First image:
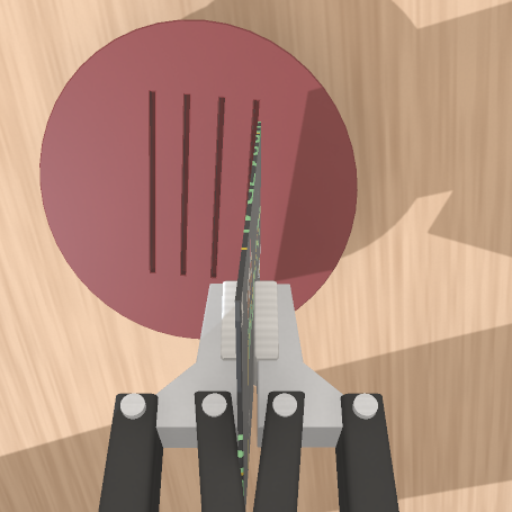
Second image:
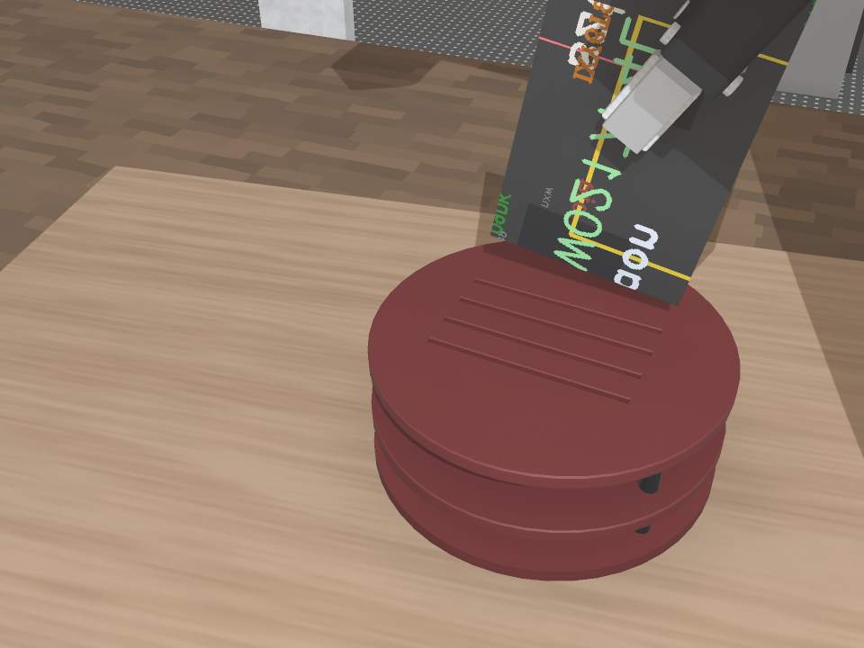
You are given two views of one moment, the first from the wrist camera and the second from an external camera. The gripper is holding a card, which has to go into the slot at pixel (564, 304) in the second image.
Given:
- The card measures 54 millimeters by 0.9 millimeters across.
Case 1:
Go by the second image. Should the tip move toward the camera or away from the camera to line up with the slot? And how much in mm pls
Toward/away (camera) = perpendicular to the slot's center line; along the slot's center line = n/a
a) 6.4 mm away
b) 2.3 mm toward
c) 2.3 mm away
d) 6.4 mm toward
b
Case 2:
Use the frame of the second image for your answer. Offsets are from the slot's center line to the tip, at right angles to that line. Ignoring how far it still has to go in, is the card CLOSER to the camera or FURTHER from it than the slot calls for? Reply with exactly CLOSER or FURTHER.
FURTHER
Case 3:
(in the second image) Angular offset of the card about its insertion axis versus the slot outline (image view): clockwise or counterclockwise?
counterclockwise
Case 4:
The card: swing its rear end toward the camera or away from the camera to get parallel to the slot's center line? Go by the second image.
Away
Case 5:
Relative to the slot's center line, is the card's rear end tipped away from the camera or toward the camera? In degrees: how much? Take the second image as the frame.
Toward, 3 degrees
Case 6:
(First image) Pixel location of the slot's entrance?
(250, 196)
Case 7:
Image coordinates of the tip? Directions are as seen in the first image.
(259, 216)
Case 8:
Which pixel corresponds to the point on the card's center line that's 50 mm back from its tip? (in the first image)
(250, 313)
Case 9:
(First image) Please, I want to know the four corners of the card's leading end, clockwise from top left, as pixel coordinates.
(257, 126), (261, 126), (259, 290), (257, 290)
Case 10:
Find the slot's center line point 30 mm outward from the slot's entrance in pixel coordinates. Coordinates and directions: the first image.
(245, 222)
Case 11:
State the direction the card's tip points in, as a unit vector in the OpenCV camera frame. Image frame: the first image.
[0.04, -0.58, 0.81]
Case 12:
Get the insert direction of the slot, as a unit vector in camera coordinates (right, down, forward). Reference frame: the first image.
[0.02, -0.43, 0.90]
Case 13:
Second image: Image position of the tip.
(582, 269)
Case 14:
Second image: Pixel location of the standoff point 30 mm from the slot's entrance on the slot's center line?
(573, 211)
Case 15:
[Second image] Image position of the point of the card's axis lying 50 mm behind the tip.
(638, 106)
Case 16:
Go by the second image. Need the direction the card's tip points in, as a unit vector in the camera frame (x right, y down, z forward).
[-0.15, 0.72, 0.68]
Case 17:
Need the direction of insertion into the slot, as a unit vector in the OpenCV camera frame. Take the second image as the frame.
[0.01, 0.78, 0.62]
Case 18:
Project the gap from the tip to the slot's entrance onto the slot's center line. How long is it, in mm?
10.8 mm
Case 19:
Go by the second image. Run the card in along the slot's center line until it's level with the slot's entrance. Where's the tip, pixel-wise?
(578, 301)
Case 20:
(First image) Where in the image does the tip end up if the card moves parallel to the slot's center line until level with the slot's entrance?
(259, 207)
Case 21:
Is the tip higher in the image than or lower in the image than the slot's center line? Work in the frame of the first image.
Lower
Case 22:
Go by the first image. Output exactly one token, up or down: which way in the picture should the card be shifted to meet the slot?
up
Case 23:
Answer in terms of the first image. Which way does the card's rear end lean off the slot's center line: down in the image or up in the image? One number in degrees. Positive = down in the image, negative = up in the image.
10
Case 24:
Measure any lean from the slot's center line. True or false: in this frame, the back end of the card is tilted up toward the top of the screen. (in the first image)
False
